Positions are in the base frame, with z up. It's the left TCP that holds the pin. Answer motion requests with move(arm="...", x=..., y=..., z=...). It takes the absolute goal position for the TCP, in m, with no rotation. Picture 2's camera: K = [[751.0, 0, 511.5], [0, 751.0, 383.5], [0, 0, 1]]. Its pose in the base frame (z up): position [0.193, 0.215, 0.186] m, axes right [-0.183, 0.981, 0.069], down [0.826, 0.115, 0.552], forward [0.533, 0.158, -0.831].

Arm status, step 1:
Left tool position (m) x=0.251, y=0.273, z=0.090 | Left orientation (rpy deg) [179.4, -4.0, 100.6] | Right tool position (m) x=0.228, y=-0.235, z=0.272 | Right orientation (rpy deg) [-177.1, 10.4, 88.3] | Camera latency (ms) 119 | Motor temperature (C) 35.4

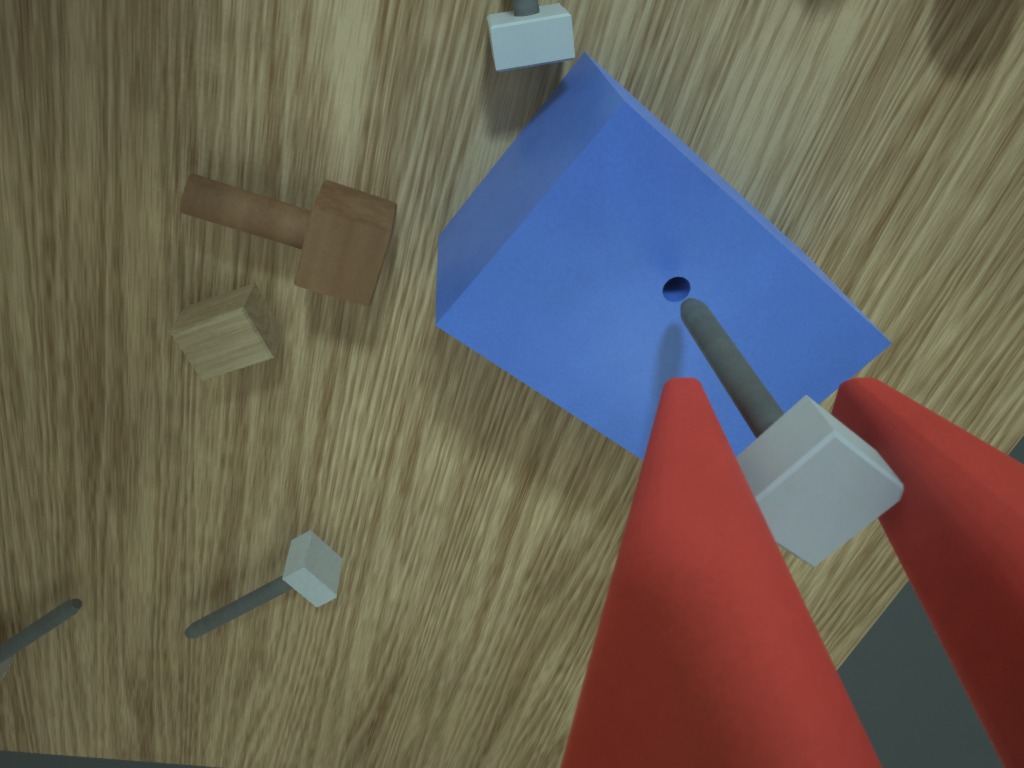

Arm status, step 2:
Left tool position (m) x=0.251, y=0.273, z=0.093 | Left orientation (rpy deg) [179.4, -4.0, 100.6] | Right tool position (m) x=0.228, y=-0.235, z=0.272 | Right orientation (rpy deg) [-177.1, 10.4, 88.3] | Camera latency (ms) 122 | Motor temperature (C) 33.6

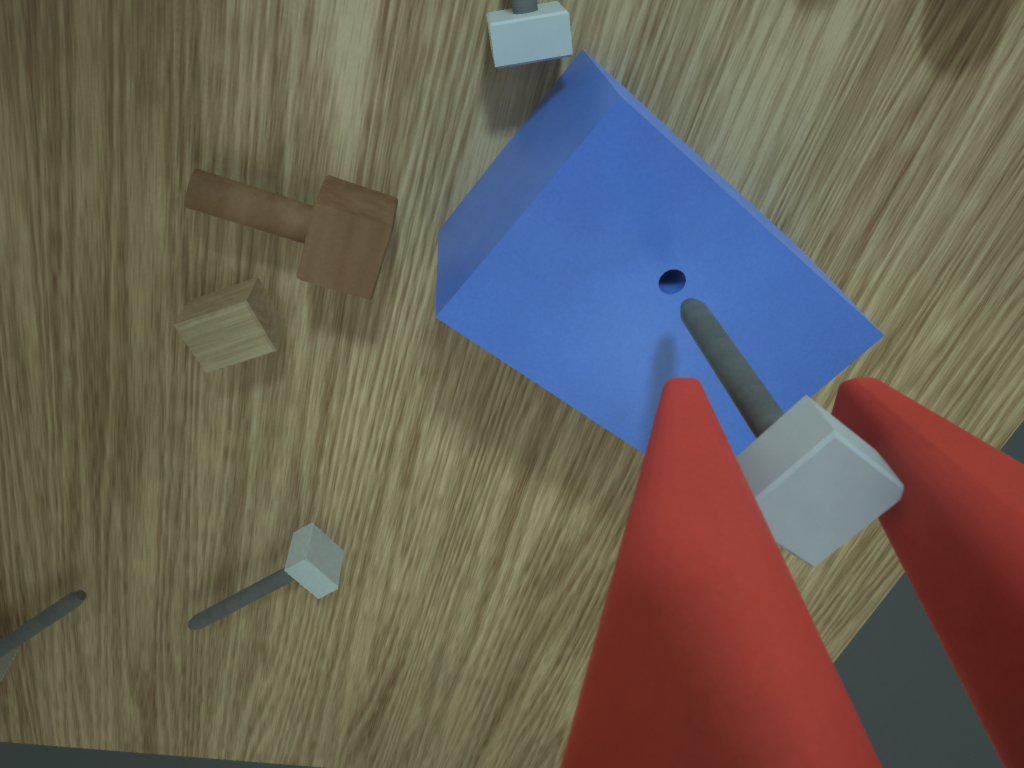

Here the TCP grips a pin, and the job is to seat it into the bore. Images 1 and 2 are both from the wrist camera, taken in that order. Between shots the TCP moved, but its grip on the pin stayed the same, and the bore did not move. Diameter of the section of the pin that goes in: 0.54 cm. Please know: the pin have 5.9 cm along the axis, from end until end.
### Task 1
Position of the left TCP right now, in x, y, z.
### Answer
x=0.251, y=0.273, z=0.093
